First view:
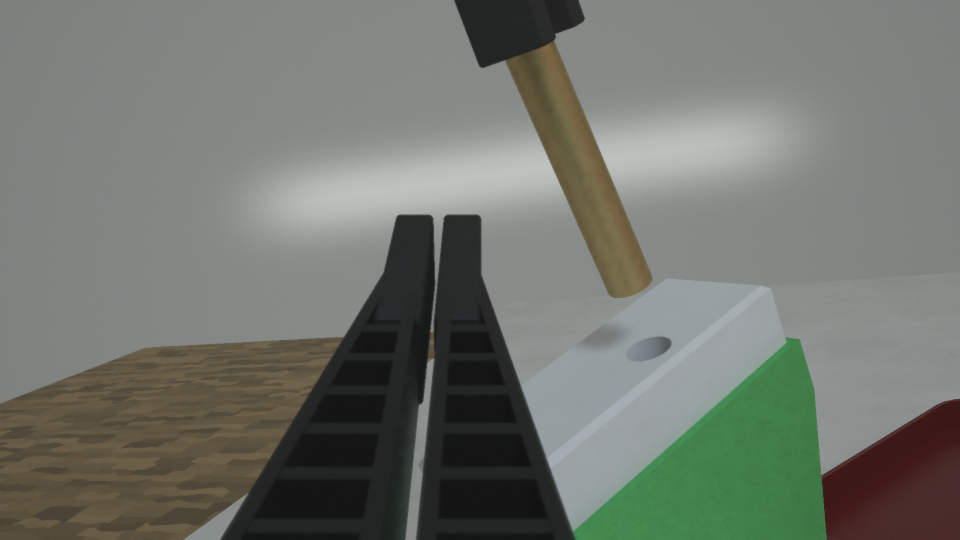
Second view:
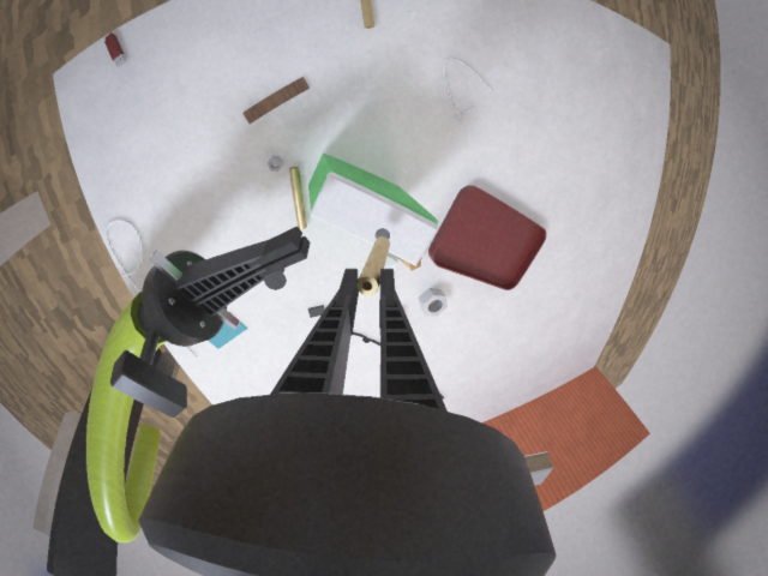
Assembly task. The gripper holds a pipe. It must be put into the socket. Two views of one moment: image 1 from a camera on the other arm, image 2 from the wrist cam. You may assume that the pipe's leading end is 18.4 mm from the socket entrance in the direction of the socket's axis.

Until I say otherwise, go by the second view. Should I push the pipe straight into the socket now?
Not yet. Swing the pipe's back end 6 degrees right, pivoting on its tip. Move the pipe 1.2 mm toward the camera. Then slide it straight in.
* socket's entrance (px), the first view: [648, 348]
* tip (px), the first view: [630, 284]
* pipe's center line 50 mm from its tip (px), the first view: [552, 103]
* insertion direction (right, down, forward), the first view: [0.36, 0.88, 0.29]
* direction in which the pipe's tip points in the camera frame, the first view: [0.42, 0.83, 0.36]
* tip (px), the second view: [382, 244]
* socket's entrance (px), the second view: [382, 235]
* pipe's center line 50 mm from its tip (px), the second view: [373, 268]
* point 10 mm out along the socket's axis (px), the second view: [382, 239]
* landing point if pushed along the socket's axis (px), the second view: [382, 236]
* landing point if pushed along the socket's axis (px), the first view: [652, 348]
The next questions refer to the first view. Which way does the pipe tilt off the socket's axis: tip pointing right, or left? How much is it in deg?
right, 3 degrees
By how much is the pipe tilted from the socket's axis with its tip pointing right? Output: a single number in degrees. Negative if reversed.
+3
